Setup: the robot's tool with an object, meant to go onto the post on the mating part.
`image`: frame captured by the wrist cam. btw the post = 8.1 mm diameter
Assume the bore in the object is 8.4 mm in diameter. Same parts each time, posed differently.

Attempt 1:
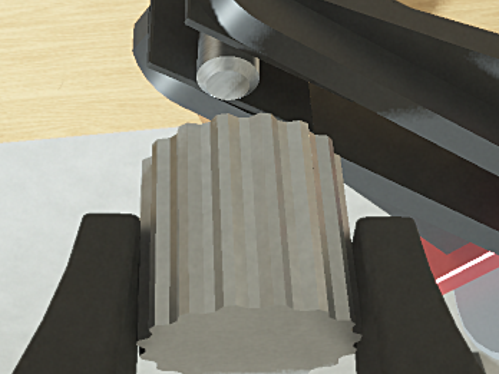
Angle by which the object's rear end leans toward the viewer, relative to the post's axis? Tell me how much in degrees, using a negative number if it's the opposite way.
-5
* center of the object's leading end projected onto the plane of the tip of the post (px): [241, 90]
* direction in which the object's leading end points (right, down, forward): [-0.03, -0.85, 0.53]

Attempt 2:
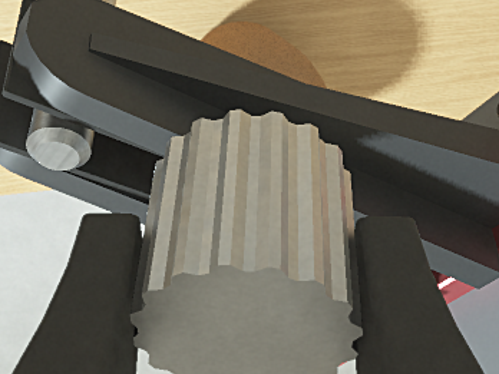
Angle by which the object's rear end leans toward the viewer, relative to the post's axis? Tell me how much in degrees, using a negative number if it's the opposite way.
5
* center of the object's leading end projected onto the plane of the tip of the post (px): [251, 159]
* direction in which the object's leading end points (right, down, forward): [0.06, -0.70, 0.71]

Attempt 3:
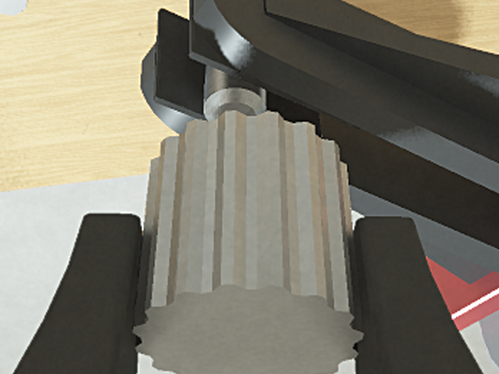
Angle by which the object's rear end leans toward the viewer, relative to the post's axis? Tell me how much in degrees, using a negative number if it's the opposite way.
0
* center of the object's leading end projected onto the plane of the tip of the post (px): [247, 118]
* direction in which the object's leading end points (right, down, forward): [0.02, -0.77, 0.63]

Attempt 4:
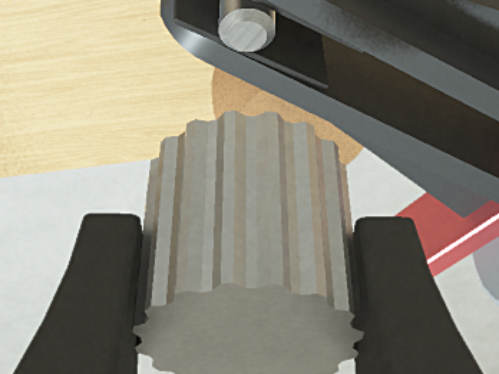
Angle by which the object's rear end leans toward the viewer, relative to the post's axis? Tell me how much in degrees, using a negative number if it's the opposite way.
0
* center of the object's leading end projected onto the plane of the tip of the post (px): [247, 36]
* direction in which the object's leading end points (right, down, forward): [0.02, -0.77, 0.64]

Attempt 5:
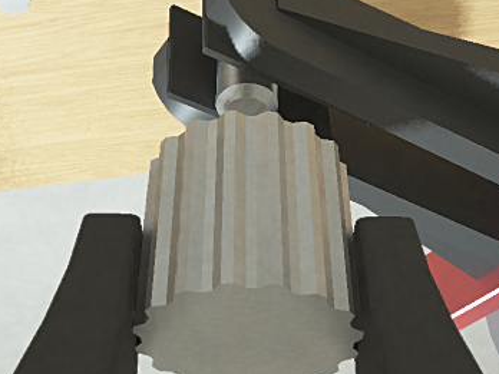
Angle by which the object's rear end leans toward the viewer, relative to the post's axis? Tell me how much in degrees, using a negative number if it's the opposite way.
0
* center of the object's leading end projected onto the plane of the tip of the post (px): [247, 112]
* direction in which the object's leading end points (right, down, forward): [0.02, -0.77, 0.64]

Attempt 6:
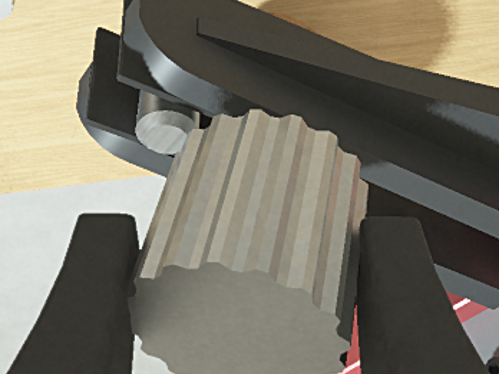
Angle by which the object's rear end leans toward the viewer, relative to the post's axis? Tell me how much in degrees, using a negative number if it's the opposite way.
5
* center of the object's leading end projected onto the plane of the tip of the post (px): [268, 142]
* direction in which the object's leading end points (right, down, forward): [0.21, -0.69, 0.69]

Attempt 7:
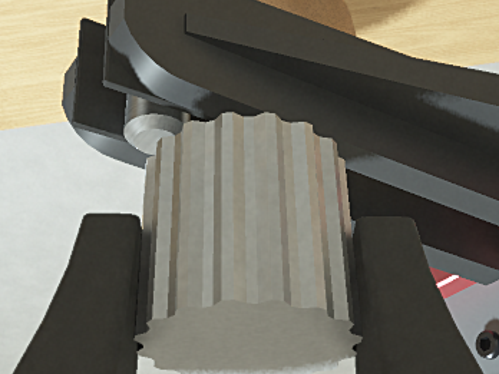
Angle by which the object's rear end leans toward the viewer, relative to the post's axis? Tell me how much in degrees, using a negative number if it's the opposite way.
0
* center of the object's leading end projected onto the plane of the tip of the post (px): [244, 141]
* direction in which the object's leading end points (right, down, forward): [0.00, -0.83, 0.56]

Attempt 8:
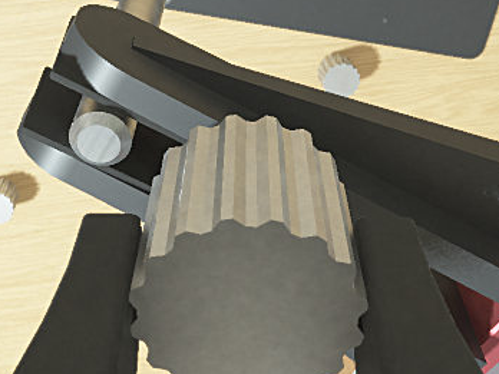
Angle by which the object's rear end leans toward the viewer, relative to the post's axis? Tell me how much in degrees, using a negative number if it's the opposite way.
3
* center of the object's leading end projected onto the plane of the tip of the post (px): [247, 173]
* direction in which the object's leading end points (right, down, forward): [0.03, -0.49, 0.87]
